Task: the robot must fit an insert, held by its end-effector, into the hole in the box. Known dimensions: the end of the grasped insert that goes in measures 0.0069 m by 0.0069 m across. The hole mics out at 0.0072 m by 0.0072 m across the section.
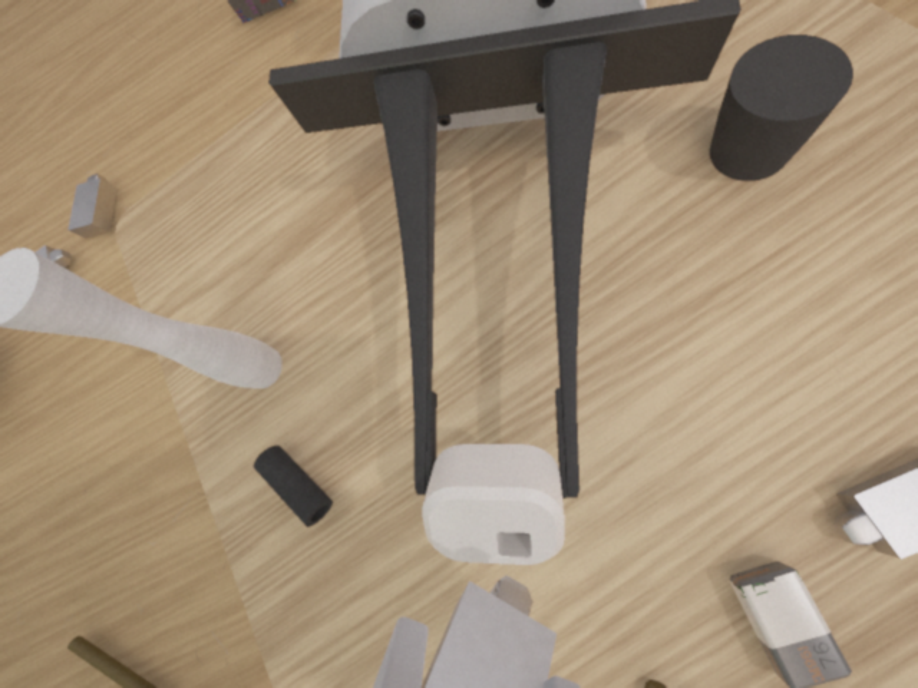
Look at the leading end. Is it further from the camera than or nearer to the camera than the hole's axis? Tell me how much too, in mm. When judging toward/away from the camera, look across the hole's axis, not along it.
Nearer, 4 mm
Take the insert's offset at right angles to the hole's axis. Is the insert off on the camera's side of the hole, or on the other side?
the camera's side
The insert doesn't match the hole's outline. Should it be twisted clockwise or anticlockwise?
anticlockwise
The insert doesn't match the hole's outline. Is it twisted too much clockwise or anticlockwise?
clockwise
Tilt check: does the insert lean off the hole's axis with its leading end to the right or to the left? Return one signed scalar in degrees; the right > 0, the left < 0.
+15
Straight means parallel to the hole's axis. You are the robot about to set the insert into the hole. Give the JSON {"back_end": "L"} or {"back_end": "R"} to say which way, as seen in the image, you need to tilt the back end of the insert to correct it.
{"back_end": "R"}
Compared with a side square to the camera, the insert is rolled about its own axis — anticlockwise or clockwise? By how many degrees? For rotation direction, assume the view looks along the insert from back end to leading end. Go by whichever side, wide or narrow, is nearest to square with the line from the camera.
Clockwise, 9°
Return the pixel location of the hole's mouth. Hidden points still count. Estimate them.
(514, 545)
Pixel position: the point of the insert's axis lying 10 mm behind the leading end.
(496, 640)
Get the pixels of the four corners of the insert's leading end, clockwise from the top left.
(506, 574), (529, 588), (520, 600), (498, 587)
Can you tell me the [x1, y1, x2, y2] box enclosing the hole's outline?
[496, 532, 531, 557]
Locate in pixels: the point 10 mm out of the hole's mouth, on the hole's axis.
(513, 588)
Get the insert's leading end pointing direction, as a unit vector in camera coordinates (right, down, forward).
[0.39, -0.41, 0.83]
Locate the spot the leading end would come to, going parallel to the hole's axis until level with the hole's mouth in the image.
(514, 533)
